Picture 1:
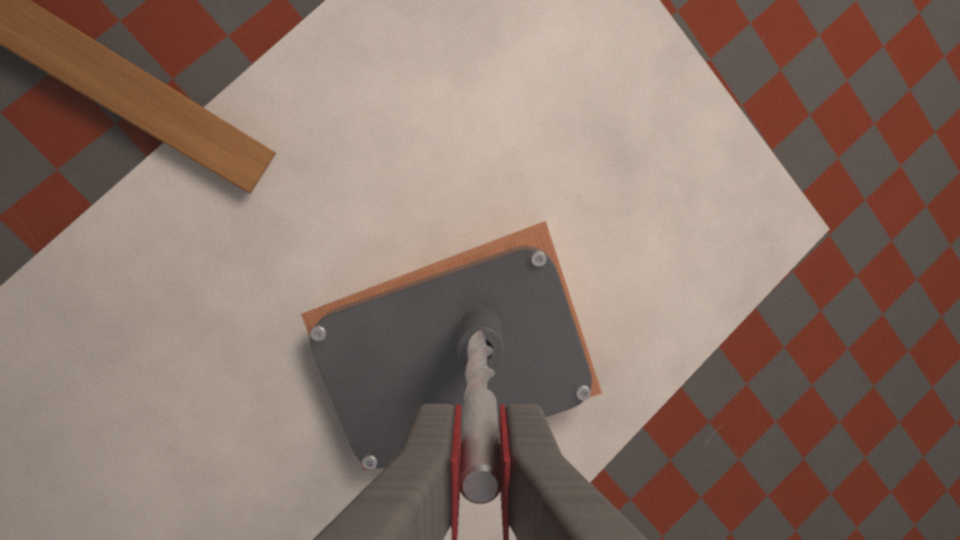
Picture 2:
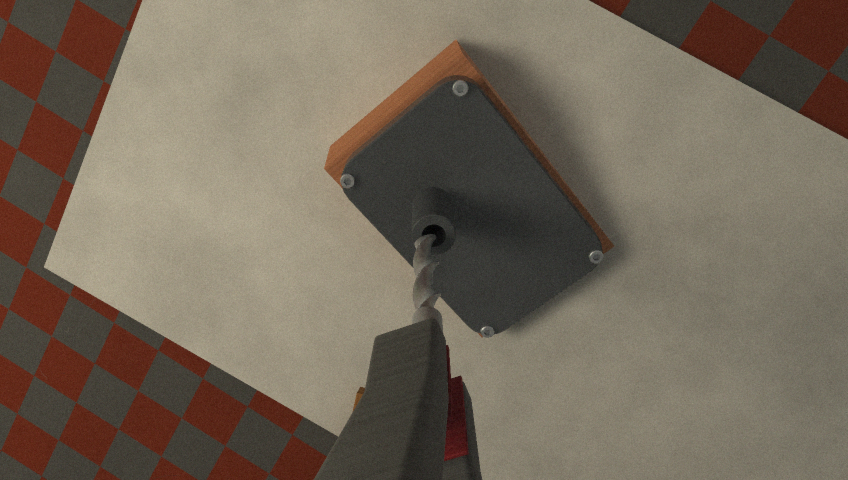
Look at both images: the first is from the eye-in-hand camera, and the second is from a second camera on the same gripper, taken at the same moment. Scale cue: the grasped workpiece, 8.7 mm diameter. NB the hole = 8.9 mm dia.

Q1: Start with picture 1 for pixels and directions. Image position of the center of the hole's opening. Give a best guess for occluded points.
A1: [480, 350]
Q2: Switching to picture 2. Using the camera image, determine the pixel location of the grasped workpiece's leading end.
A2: [425, 240]
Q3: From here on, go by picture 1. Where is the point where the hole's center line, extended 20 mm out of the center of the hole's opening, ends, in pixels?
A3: [480, 368]
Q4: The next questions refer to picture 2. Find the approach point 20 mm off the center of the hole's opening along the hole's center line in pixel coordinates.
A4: [434, 259]
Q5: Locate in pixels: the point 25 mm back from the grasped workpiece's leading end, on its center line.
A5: [426, 271]
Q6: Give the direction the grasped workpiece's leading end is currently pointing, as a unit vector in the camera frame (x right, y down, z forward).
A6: [-0.01, -0.41, 0.91]
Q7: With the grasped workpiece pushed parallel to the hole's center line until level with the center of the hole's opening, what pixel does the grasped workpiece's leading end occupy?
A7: [425, 238]
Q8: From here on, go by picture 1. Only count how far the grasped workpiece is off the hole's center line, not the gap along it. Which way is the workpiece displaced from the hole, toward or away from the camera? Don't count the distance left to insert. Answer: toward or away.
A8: toward
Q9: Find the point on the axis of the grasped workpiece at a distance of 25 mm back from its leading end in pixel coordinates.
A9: [480, 365]
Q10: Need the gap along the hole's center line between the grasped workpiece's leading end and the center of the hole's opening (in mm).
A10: 1
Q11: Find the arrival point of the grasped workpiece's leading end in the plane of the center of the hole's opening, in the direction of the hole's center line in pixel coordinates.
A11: [480, 341]
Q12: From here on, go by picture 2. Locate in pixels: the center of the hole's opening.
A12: [433, 235]
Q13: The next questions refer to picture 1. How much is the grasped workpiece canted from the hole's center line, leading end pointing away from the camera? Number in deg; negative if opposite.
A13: 0
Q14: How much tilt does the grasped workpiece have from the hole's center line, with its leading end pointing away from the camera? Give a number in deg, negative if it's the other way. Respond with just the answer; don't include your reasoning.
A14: 0
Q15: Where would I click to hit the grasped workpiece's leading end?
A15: [480, 342]
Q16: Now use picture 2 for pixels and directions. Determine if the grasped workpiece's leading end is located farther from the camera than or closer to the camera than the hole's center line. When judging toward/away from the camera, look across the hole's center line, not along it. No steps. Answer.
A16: Farther
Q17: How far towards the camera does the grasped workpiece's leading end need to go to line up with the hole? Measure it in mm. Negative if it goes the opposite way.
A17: 1
